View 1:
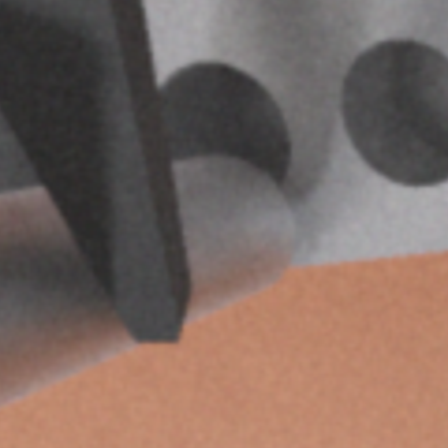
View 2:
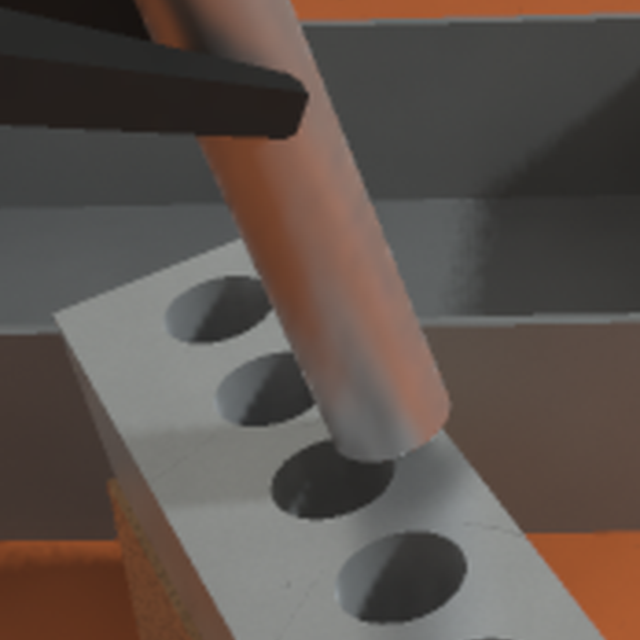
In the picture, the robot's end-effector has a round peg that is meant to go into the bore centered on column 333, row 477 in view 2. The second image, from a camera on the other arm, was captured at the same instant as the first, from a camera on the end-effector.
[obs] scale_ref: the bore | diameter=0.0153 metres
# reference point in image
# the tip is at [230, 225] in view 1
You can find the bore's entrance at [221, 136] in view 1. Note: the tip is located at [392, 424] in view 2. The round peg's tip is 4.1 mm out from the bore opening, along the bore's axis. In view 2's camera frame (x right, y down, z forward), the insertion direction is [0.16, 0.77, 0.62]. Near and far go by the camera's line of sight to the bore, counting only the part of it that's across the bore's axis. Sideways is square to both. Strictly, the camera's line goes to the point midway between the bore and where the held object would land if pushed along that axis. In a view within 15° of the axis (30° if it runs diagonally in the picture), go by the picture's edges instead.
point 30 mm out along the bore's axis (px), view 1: [118, 185]
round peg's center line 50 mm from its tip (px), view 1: [42, 284]
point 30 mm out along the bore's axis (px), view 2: [270, 274]
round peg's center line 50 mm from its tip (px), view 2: [243, 72]
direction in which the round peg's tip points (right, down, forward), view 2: [0.26, 0.74, 0.62]
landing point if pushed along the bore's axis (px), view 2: [400, 449]
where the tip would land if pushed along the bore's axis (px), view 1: [242, 218]

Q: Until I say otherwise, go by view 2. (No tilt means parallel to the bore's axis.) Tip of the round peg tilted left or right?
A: Right

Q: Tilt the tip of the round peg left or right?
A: Left

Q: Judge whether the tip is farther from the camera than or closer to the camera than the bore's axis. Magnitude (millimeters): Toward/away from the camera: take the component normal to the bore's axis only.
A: farther, 1 mm

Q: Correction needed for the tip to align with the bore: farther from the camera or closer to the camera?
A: closer

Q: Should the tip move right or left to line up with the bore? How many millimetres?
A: left, 9 mm

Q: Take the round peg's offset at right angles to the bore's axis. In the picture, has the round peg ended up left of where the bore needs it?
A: No
